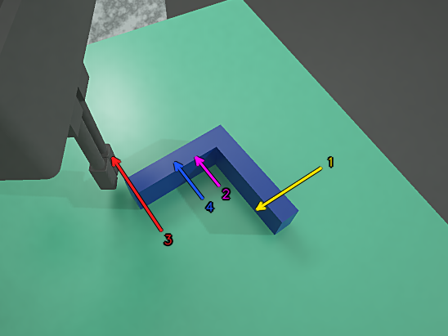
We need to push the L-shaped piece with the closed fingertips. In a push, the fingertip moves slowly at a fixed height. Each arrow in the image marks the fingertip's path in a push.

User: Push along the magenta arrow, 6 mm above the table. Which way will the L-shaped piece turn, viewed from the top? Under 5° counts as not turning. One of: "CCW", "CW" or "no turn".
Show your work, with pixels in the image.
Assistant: The push goes from (218, 185) to (196, 157).
In the image, it goes mostly up.
The center of mass is at (213, 175).
The push's line passes through the center of mass.
Pushing up, through the center of mass, slides it with almost no turn.
Answer: no turn
